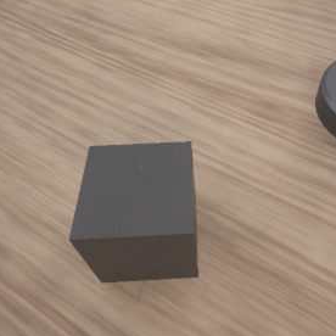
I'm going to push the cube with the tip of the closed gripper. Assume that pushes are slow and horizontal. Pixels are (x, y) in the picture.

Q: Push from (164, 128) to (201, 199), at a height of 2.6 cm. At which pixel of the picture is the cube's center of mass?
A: (145, 213)

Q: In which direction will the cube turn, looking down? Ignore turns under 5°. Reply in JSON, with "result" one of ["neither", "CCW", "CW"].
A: {"result": "CW"}
